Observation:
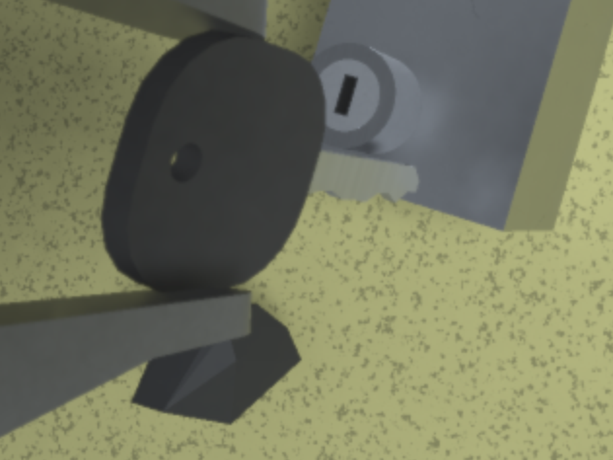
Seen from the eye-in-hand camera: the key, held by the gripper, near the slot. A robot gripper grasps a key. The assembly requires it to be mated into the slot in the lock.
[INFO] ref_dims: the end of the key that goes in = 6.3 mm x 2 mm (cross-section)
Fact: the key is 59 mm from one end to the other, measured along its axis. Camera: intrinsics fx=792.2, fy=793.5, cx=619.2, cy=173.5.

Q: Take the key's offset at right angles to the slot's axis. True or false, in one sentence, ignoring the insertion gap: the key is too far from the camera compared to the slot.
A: False, it is not too far from the camera.

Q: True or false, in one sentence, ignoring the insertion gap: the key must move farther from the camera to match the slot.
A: True, it must move farther from the camera.

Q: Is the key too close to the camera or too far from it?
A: Too close

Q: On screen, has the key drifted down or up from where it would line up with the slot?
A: Down

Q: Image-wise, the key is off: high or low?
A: Low

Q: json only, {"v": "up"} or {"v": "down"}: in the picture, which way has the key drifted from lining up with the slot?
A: {"v": "down"}

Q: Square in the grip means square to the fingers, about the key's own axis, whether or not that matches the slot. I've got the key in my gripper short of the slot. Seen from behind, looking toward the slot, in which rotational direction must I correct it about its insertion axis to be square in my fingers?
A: Counter-clockwise

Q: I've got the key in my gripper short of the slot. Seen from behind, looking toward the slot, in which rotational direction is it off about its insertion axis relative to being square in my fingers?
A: Clockwise
